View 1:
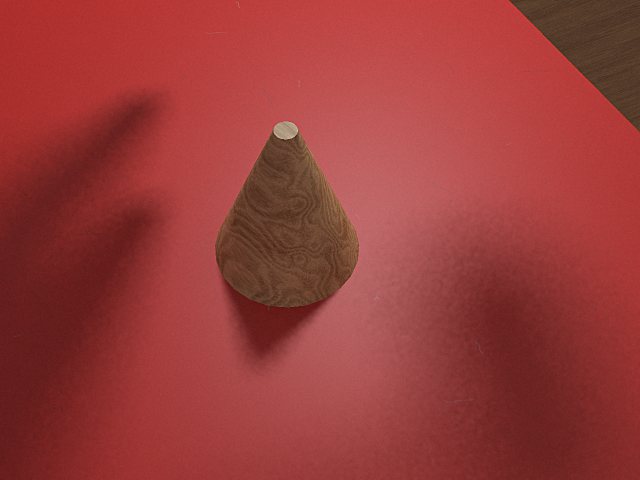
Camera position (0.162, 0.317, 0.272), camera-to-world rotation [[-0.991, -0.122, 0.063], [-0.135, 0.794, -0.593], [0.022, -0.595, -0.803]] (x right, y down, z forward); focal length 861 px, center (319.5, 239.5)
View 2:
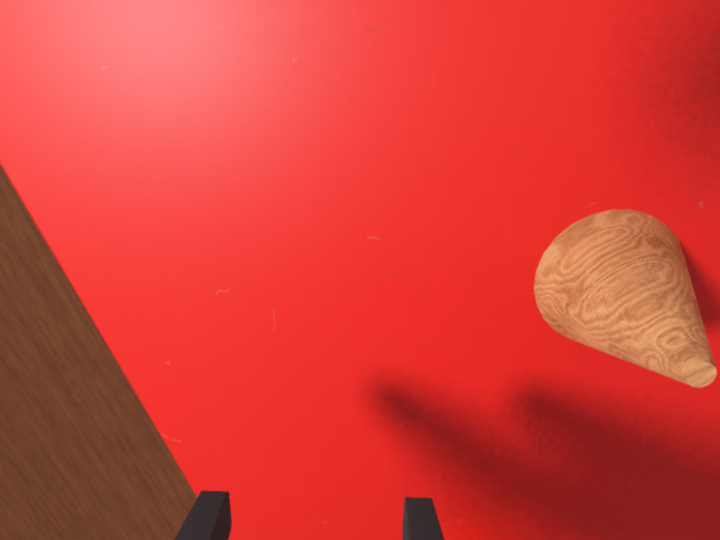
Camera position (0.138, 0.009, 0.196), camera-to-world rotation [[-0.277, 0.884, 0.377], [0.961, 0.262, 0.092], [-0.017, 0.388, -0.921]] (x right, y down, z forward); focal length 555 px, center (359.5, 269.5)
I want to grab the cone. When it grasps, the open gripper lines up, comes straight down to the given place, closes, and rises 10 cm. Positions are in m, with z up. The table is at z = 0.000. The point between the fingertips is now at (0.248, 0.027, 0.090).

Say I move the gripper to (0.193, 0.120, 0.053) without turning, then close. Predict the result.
It's held firmly, and lifts cleanly.
